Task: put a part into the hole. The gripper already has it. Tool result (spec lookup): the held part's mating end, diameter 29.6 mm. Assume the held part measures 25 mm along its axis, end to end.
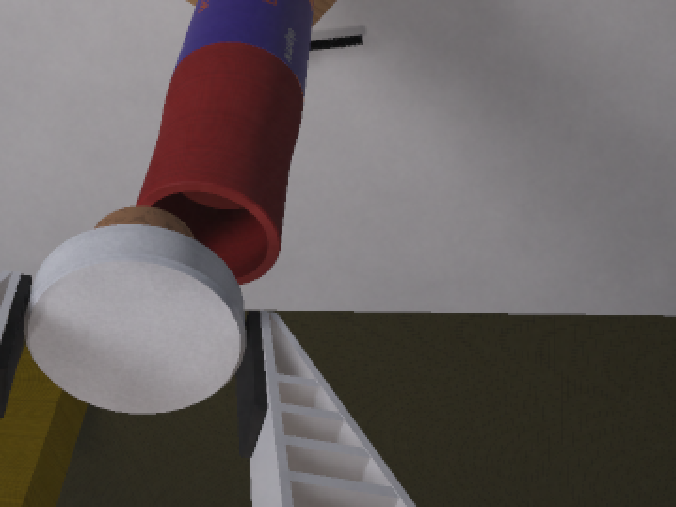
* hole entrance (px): (204, 237)
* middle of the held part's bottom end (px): (142, 248)
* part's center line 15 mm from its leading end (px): (137, 300)
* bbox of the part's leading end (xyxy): [90, 206, 196, 289]
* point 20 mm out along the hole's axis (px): (188, 307)
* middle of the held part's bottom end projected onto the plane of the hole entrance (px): (158, 197)
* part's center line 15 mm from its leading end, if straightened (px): (125, 306)
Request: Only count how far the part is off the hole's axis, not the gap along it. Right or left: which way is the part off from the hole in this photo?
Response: It's off to the left.
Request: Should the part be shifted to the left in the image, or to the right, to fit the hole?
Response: It should be shifted to the right.
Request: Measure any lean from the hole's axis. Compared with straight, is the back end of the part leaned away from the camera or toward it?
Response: Toward the camera
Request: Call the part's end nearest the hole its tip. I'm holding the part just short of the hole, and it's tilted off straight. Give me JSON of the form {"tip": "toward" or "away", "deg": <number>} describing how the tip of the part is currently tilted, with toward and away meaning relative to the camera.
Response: {"tip": "away", "deg": 9.0}
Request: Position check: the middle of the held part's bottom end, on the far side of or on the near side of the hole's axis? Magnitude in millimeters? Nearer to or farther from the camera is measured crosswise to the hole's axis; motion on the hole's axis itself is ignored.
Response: 9.0 mm to the near side
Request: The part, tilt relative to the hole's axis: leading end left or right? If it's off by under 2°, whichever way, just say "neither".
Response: left
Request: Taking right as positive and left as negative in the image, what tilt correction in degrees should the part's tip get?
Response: 7.9°
